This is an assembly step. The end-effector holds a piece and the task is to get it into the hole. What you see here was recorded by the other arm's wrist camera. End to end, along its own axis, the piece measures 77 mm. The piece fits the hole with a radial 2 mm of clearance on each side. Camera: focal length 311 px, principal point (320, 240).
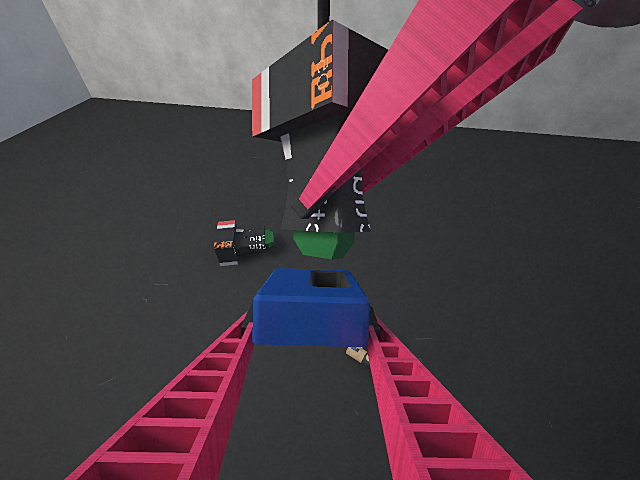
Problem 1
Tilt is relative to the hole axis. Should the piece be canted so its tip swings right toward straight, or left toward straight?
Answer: Left

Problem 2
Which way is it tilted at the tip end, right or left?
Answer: right

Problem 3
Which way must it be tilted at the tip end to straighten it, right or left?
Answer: left

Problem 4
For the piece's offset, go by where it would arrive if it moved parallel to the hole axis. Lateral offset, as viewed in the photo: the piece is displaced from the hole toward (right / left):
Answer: Left
